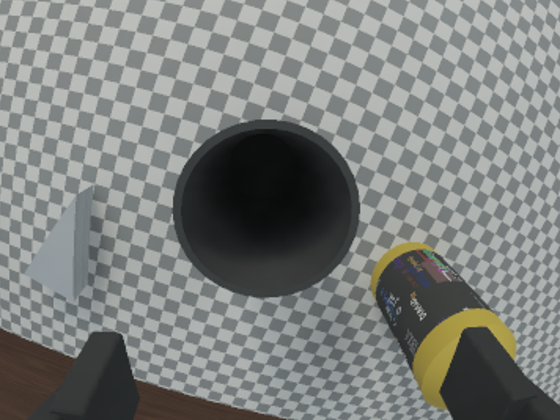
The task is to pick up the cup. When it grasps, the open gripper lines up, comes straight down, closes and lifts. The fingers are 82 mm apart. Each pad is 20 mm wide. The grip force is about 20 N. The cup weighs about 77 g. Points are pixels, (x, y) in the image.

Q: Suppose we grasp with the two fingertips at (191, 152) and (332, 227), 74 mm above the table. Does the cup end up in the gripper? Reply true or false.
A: true
